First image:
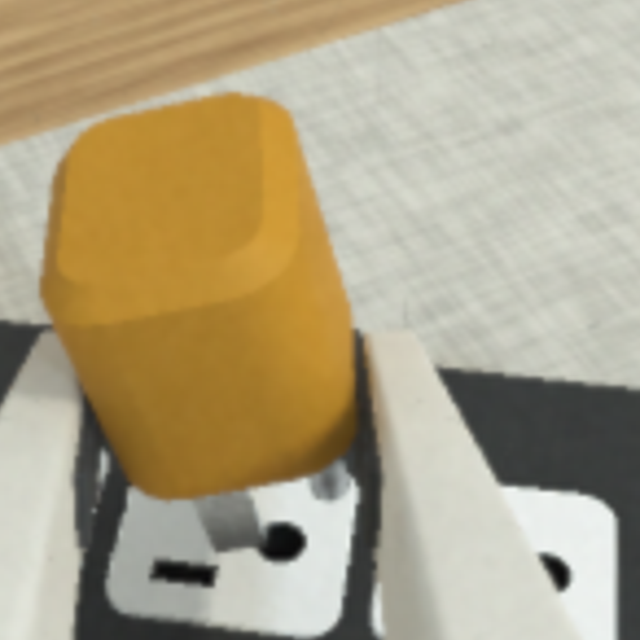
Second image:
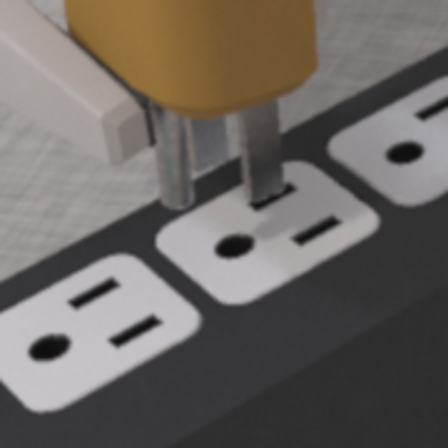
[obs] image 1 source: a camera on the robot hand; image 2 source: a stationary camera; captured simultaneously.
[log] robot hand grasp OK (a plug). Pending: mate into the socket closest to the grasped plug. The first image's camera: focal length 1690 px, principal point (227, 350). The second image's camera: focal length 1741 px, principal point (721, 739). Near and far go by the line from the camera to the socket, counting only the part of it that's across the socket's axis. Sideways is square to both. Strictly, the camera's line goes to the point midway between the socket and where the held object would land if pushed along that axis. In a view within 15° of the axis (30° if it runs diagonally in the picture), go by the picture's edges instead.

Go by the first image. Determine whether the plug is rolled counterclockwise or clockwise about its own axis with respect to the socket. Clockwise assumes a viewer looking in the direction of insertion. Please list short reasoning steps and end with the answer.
Across its leading end, its midline runs from (217, 508) to (350, 485)
Matched to the socket, that would run from (218, 499) to (350, 494)
So it's rolled about 9° counterclockwise
So: Counterclockwise

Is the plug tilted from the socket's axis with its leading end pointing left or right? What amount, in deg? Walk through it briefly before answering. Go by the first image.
Leading end at (283, 496)
30 mm back along its center line: (215, 322)
If it were straight, that would be at (284, 321)
The difference has a component of 68.5 px left
At about 9.41 px/mm, that's 68.5 / 9.41 = 7.3 mm
Its top leans asin(7.3 / 30) = 14° that way, so its leading end points right
So: Right, 14°

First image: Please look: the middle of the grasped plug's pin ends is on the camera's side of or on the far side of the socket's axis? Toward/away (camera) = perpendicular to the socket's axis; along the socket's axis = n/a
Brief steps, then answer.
The first image: leading end at (283, 496), socket at (233, 536)
The second image: leading end at (210, 191), socket at (266, 228)
Let g be the gap along the axis, d the offset away from the first image's camera, and s the offset to the right in the first image
s ≈ 6.1 mm
In the first image it looks 4.5 mm out along the axis: 0.6 g + 0.8 d - 0.02 s = 4.5
In the second image it looks 7.3 mm out along the axis: 0.83 g - 0.48 d - 0.28 s = 7.3
Solving: g = 9.9 mm, d = -1.6 mm
So: Camera's side

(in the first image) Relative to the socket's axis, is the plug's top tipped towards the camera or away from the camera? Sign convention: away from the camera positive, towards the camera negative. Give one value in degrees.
+2
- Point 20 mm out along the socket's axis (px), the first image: (230, 431)
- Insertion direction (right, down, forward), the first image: [0.02, 0.68, 0.73]
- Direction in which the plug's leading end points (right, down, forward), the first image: [0.26, 0.68, 0.69]
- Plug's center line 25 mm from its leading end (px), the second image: (191, 22)
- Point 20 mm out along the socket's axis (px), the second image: (227, 114)
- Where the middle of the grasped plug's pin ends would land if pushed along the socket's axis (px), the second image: (230, 245)
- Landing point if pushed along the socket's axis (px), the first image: (283, 546)

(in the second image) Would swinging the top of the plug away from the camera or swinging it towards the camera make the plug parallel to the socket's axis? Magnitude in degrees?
Towards, 6°
